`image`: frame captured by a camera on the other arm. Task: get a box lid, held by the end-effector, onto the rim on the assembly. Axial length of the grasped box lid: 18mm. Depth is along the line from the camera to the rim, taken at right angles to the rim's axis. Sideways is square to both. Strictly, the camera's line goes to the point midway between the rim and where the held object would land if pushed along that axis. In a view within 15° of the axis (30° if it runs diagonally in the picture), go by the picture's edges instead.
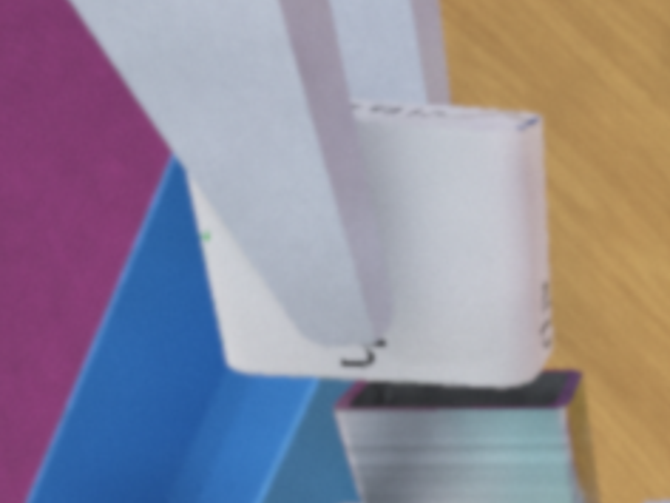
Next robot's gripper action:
Tilt the box lid's rear end 6.1° left, pivoting on its leading end. Roll it 2.2° clockwise, as seen from its rear end. Shift the box lid 4.0 mm right and 2.2 mm away from the camera. Then push it straight on.
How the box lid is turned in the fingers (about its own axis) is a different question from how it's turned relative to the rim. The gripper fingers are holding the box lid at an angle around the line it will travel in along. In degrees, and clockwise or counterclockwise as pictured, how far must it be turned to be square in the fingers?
3.2 degrees, clockwise
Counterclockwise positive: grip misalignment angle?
+3.2°
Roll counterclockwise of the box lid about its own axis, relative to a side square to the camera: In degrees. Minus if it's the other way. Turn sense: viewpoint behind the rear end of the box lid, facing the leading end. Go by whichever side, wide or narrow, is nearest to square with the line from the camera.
-20.0
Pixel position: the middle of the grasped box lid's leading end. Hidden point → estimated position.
(399, 356)
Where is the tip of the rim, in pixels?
(462, 389)
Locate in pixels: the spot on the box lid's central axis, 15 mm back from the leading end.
(373, 149)
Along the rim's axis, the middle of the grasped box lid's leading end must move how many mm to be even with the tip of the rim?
4.5 mm
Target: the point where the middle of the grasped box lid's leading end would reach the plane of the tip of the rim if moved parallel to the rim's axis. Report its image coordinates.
(412, 409)
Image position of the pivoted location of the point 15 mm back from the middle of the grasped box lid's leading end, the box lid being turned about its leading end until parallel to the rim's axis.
(348, 151)
